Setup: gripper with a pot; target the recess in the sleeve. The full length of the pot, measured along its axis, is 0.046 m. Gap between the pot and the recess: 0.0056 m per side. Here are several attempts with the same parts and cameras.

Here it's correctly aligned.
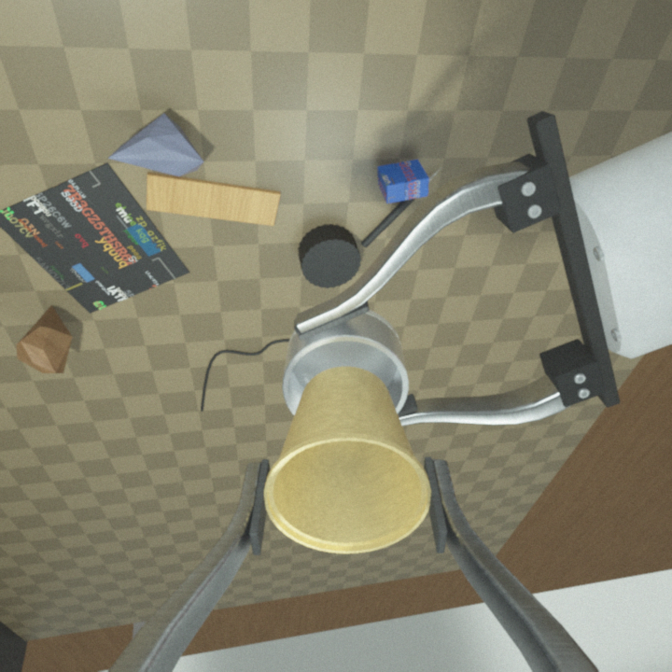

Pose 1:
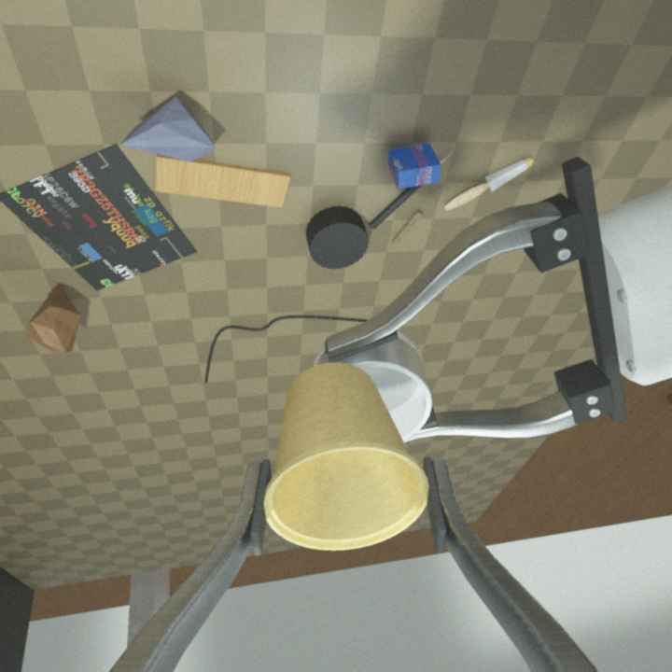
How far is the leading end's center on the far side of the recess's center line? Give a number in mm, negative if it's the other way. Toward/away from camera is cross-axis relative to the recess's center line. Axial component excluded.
-18
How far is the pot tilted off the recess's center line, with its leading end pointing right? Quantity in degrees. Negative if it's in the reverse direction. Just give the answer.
-6.0
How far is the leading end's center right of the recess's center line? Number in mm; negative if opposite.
-15
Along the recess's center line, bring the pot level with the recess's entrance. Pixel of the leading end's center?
(332, 376)
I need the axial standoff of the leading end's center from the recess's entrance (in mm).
12 mm

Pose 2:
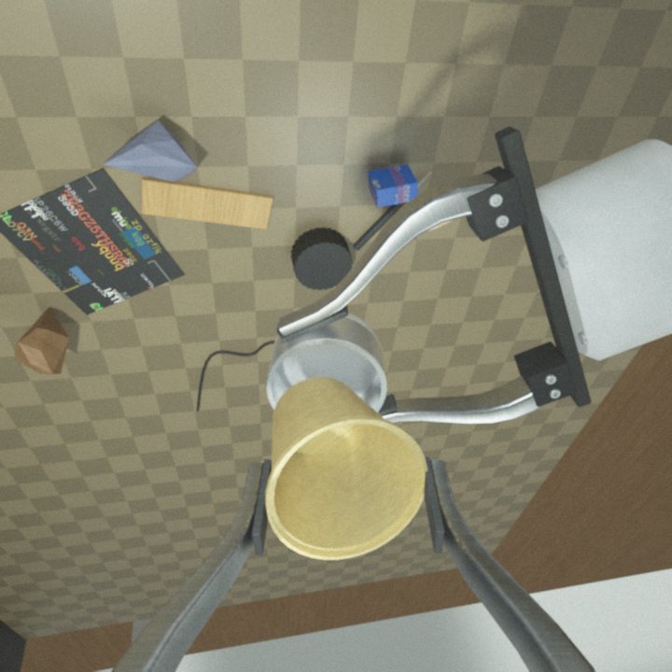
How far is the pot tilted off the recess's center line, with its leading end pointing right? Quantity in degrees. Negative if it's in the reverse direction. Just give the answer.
-14.0
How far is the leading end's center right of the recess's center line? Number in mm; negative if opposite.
-3
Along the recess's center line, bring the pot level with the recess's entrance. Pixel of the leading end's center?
(318, 389)
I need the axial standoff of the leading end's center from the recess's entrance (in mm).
17 mm

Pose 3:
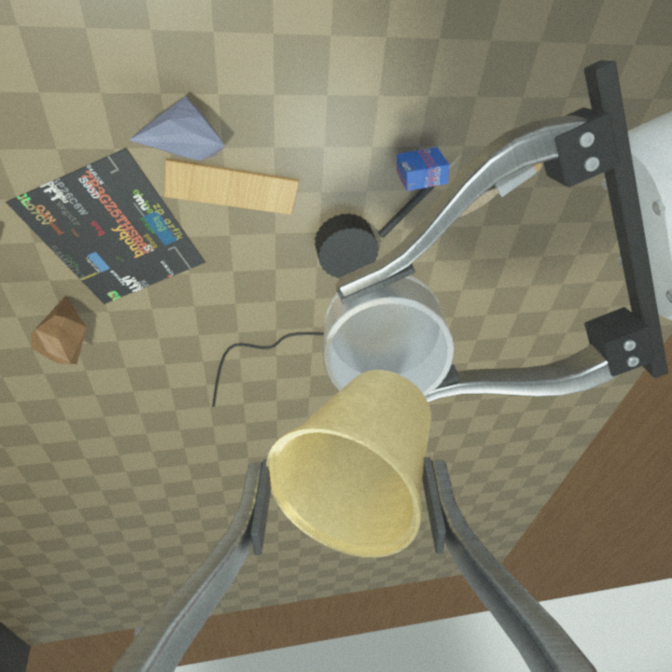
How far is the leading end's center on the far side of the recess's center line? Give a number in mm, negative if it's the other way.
15
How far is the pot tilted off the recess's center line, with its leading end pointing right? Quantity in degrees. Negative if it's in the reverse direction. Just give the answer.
22.1
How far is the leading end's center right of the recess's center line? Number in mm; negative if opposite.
-3
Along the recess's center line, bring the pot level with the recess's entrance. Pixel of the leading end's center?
(384, 389)
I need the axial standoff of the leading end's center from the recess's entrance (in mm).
12 mm

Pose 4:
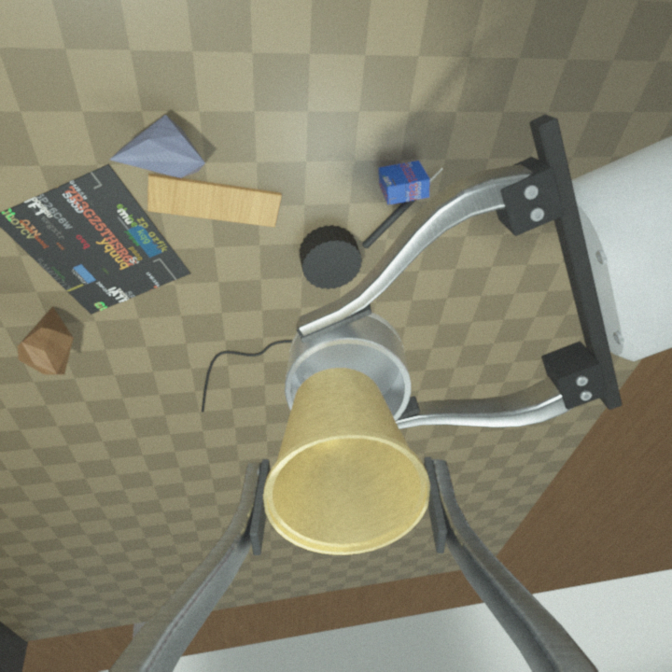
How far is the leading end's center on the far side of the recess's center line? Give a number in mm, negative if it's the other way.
0
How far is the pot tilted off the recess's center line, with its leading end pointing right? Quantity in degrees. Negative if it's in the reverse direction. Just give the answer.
-3.6
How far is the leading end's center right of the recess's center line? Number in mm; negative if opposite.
-4
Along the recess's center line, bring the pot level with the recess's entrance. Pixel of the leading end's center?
(338, 392)
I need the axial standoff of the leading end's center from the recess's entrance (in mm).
8 mm

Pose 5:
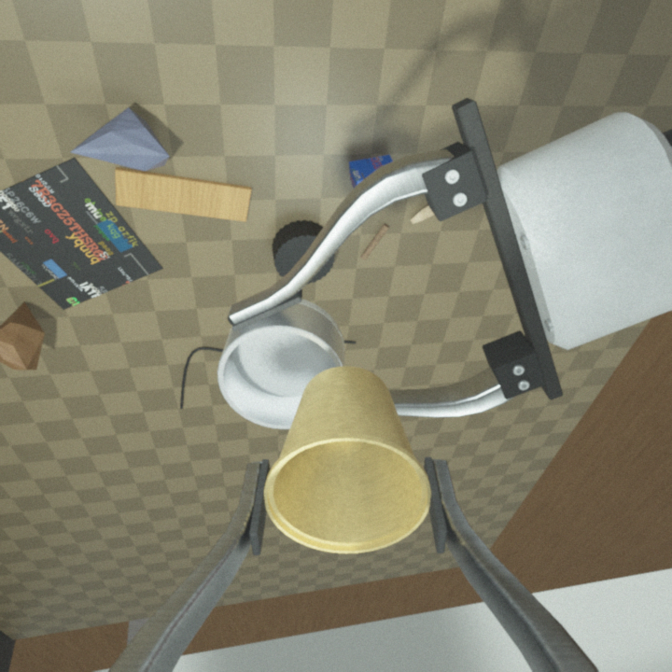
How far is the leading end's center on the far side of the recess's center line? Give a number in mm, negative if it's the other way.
2
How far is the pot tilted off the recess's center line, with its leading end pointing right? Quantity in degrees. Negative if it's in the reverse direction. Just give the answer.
0.3
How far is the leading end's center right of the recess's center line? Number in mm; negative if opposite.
25
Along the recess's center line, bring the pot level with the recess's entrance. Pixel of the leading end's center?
(345, 389)
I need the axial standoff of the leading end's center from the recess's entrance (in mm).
8 mm

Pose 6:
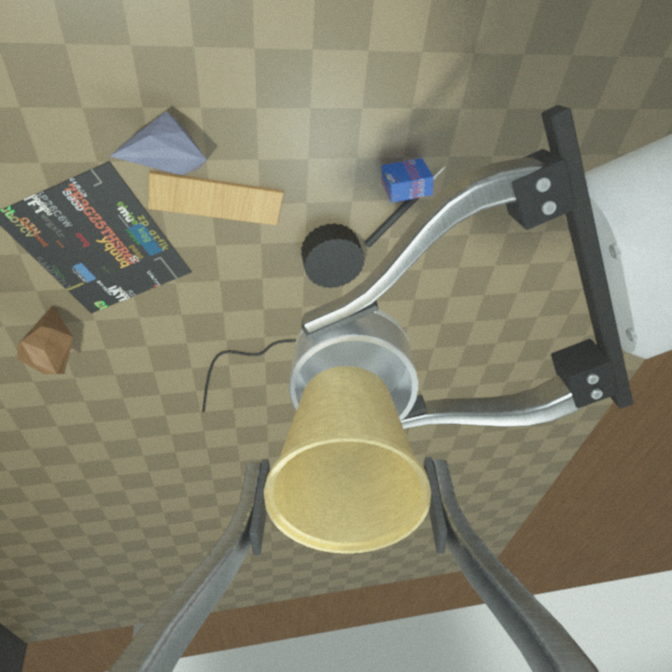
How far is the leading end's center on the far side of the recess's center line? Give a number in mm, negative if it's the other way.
2
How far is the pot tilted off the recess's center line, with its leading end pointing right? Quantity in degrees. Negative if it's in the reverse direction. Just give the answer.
0.3
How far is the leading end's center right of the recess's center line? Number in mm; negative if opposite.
-3
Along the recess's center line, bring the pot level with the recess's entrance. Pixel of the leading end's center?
(346, 394)
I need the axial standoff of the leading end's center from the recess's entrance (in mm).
5 mm
